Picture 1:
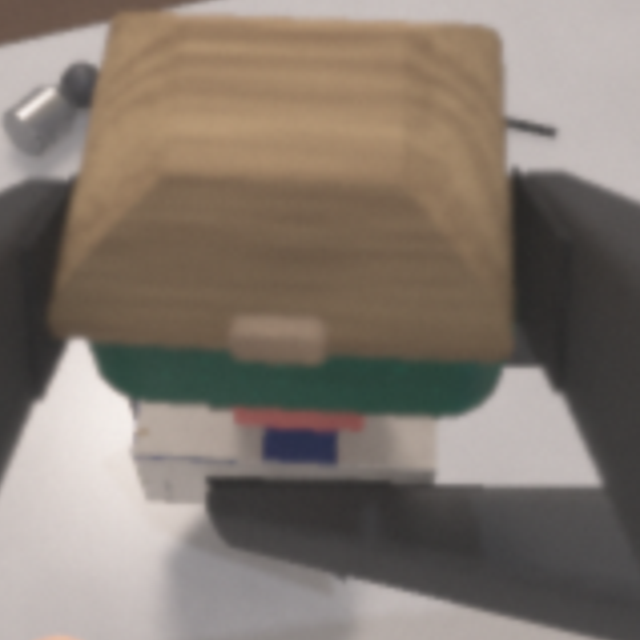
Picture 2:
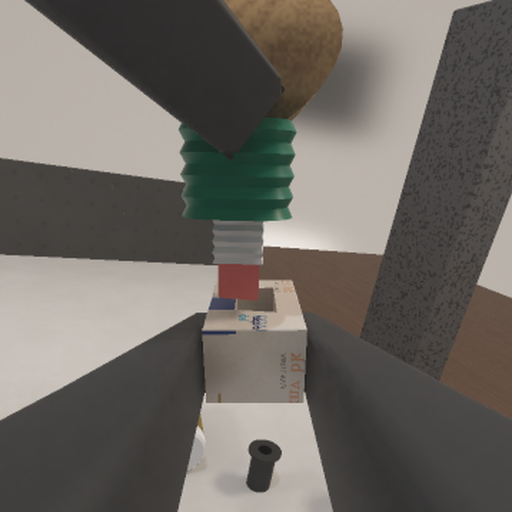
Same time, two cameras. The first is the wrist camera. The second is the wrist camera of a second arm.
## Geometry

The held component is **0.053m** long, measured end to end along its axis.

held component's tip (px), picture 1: (301, 396)
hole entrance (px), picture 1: (276, 378)
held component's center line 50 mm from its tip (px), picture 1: (290, 120)
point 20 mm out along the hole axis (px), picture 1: (271, 297)
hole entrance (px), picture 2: (255, 298)
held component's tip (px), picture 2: (239, 289)
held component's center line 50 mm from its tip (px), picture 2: (241, 10)
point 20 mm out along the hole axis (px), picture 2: (255, 208)
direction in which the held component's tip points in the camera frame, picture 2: [-0.02, 0.92, 0.39]
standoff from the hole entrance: 3 mm
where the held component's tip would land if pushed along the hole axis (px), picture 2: (239, 303)
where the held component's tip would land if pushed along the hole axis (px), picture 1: (301, 407)
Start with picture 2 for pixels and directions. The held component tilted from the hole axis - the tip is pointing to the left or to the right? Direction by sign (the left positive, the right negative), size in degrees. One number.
1
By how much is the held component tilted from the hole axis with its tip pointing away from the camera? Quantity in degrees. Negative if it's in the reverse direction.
-1
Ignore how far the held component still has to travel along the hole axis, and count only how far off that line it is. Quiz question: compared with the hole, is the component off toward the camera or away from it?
Toward it
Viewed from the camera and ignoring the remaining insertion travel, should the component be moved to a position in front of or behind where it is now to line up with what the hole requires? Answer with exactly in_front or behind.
behind
